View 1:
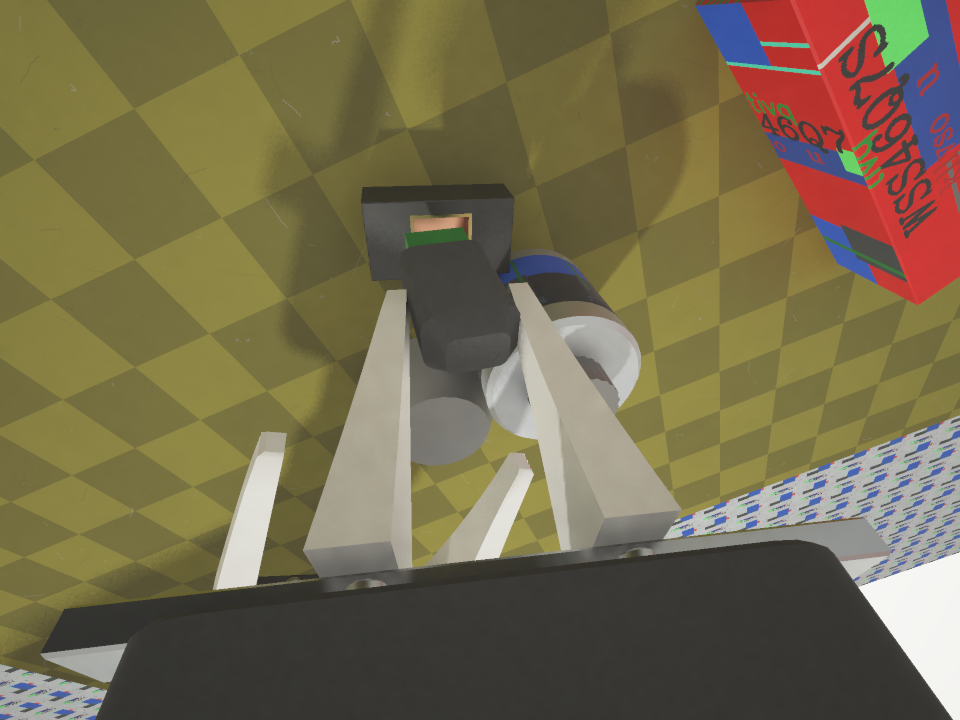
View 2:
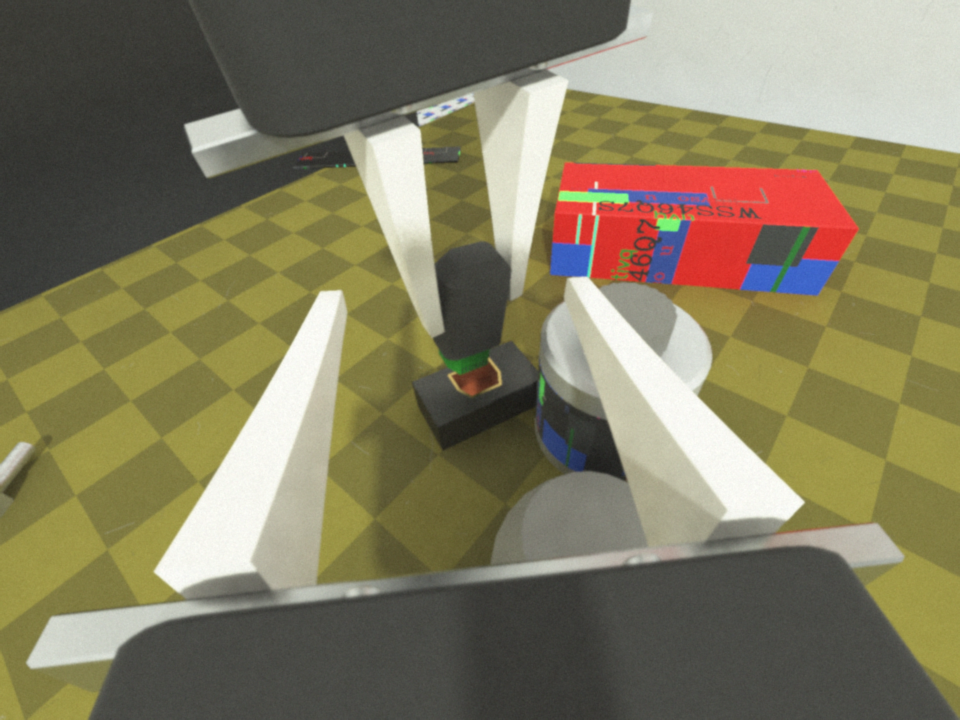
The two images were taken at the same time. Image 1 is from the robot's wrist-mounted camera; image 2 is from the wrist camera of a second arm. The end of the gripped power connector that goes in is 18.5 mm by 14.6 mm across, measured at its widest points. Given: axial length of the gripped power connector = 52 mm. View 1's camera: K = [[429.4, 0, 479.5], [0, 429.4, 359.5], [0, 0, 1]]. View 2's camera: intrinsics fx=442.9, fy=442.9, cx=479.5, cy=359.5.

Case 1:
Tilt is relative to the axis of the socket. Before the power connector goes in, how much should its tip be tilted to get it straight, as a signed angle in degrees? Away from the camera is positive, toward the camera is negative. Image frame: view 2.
-2°
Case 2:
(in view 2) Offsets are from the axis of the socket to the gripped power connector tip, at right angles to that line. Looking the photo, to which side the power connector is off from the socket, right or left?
Left
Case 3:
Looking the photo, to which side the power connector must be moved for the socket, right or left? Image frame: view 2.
Right
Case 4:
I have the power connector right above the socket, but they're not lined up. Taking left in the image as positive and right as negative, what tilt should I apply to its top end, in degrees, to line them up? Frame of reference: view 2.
7°
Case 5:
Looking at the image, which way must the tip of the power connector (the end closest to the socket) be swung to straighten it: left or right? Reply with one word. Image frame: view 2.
right
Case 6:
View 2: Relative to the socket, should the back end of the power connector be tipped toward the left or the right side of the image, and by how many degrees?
Toward the left side, 7 degrees
